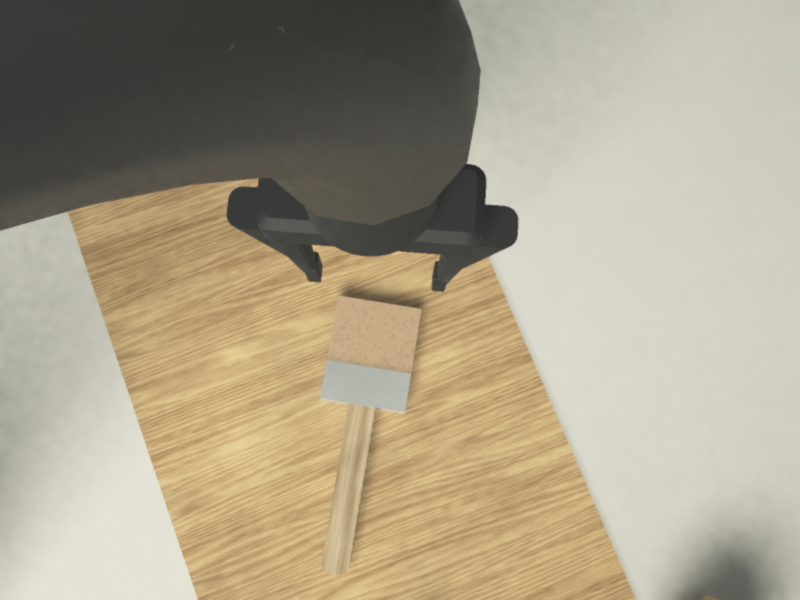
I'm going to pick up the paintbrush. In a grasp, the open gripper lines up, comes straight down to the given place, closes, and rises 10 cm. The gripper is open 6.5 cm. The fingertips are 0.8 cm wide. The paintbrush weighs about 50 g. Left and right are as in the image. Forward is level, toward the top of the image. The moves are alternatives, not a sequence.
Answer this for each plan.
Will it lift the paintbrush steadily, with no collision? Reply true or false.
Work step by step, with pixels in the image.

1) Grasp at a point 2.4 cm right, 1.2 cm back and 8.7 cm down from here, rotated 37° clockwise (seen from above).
Open fingertips: [378, 293] and [449, 354]
Their height above the table: 0.6 cm
Way in: clear.
The fingers overlap it by 0.6 cm from their tips.
They only catch its edge, so the first finger pushes it aside.
Answer: false

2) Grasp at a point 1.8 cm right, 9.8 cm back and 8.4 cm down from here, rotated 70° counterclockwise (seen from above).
Open fingertips: [384, 495] and [425, 405]
Their height above the table: 0.8 cm
Way in: clear.
Between the pads: nothing. They close 0.6 cm to the side of it.
Answer: false

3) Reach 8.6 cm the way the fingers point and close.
Open fingertips: [331, 302] and [426, 309]
Their height above the table: 0.6 cm
Way in: clear.
The fingers overlap it by 0.6 cm from their tips.
Width at the pads: 5.7 cm
Once gripped, the pads press on it head-on.
Weight: about 50 g
Center of mass: [363, 401], 6.6 cm horizontally from the middle of where it's gripped
The pads can hold that.
Answer: true

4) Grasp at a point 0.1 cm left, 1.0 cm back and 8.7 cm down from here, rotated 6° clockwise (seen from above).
Open fingertips: [331, 312] and [424, 329]
Their height above the table: 0.5 cm
Way in: clear.
The fingers overlap it by 0.7 cm from their tips.
Width at the pads: 5.7 cm
Once gripped, the pads press on it head-on.
Weight: about 50 g
Center of mass: [363, 401], 5.6 cm horizontally from the middle of where it's gripped
The pads can hold that.
Answer: true

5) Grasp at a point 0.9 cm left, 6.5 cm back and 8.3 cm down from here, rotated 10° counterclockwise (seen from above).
Open fingertips: [317, 405] and [413, 395]
Their height above the table: 0.9 cm
Way in: clear.
The fingers overlap it by 0.4 cm from their tips.
Width at the pads: 5.8 cm
Once gripped, the pads press on it about 10° from head-on.
Weight: about 50 g
Center of mass: [363, 401], 0.3 cm horizontally from the middle of where it's gripped
The pads can hold that.
Answer: true

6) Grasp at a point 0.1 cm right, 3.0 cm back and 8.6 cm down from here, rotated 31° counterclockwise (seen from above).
Open fingertips: [337, 370] and [422, 328]
Their height above the table: 0.6 cm
Way in: a finger hits the paintbrush at [333, 363].
Answer: false

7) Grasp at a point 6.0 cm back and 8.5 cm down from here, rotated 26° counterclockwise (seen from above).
Open fingertips: [333, 412] and [423, 376]
Their height above the table: 0.7 cm
Way in: clear.
The fingers overlap it by 0.6 cm from their tips.
Width at the pads: 5.0 cm
Once gripped, the pads press on it about 30° from head-on.
Weight: about 50 g
Center of mass: [363, 401], 0.6 cm horizontally from the middle of where it's gripped
The pads can hold that.
Answer: true

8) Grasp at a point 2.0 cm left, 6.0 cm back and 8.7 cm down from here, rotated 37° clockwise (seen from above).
Open fingertips: [313, 361] and [385, 425]
Their height above the table: 0.5 cm
Way in: clear.
The fingers overlap it by 0.8 cm from their tips.
Width at the pads: 4.9 cm
Once gripped, the pads press on it about 25° from head-on.
Weight: about 50 g
Center of mass: [363, 401], 0.6 cm horizontally from the middle of where it's gripped
The pads can hold that.
Answer: true
